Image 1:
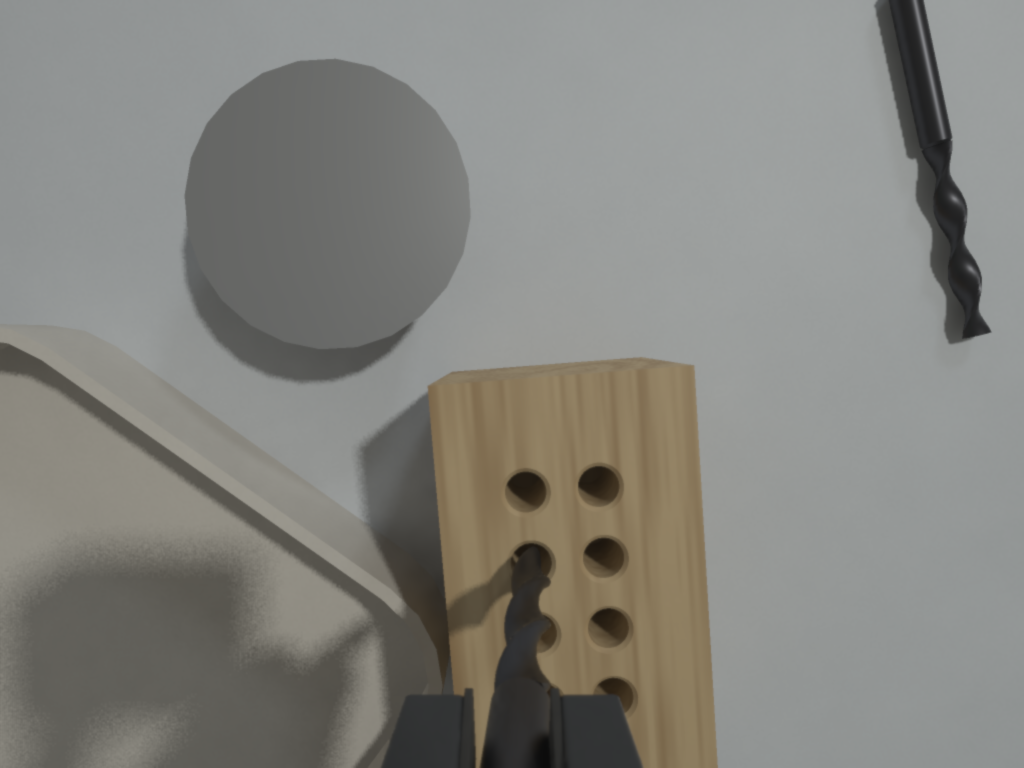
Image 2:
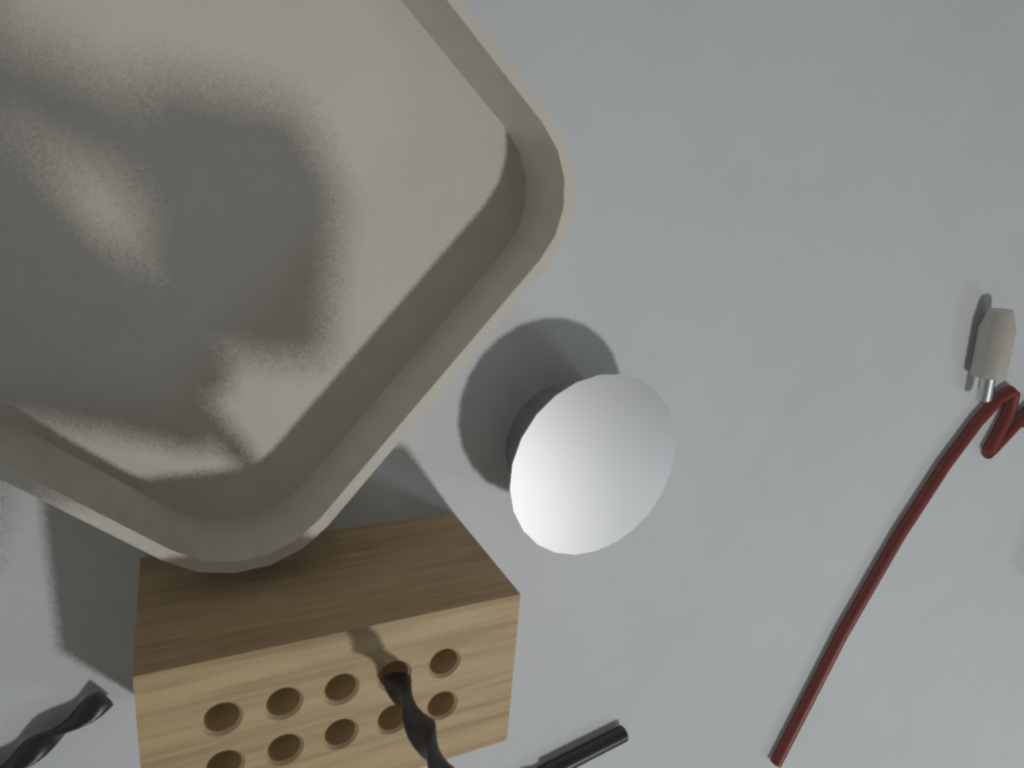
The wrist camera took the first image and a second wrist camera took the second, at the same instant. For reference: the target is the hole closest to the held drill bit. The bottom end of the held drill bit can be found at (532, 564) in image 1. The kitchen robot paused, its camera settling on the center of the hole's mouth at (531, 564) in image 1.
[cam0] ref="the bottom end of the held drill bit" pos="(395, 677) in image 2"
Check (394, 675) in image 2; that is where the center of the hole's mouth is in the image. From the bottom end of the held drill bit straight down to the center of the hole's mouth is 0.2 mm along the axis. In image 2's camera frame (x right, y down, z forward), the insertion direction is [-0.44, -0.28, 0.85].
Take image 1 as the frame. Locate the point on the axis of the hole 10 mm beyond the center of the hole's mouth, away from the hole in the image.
(533, 589)
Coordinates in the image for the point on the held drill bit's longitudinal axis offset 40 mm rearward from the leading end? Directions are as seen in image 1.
(520, 712)
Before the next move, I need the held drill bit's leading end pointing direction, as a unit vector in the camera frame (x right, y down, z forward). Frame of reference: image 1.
[0.06, -0.07, 1.00]
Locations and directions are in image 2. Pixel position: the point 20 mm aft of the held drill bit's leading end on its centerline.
(428, 744)
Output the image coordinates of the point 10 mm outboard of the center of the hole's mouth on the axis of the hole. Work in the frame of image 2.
(409, 709)
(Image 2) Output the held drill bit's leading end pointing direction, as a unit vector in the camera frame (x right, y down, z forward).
[-0.45, -0.22, 0.86]
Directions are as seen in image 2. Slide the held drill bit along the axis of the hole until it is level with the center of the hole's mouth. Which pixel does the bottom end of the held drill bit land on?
(394, 676)
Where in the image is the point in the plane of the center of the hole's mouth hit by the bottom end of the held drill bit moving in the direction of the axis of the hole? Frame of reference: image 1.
(532, 563)
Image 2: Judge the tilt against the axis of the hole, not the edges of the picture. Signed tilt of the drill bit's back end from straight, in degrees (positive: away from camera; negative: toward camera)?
-3°
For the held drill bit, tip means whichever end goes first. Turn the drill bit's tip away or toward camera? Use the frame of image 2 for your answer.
toward
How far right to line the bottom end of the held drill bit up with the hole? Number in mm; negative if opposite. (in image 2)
0.0
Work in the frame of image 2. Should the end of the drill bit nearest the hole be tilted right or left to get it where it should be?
right
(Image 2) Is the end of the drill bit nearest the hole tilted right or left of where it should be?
left
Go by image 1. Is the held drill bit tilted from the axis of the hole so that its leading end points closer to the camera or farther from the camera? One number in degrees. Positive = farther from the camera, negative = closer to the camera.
1
